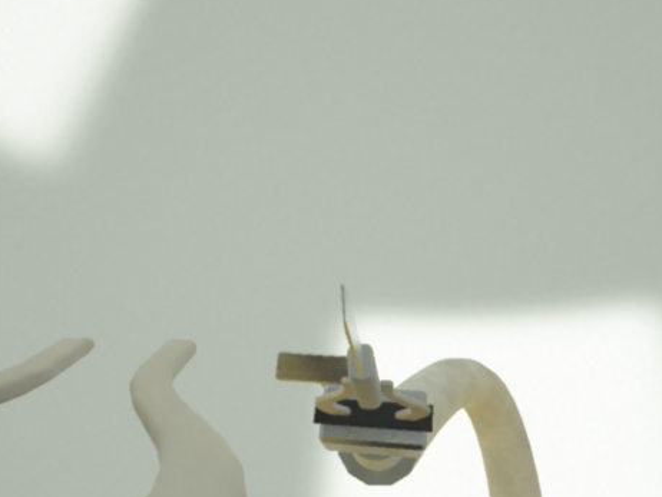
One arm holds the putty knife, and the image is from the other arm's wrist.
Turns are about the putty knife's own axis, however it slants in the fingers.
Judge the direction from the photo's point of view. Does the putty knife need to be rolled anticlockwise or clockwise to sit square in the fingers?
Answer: clockwise
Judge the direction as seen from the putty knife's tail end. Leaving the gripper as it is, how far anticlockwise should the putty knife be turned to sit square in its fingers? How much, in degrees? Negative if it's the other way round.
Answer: 8
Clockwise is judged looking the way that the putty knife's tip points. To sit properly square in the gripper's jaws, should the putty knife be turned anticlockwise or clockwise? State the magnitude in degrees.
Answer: 8° anticlockwise
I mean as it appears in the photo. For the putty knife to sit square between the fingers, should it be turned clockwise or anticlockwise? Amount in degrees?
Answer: 8° clockwise
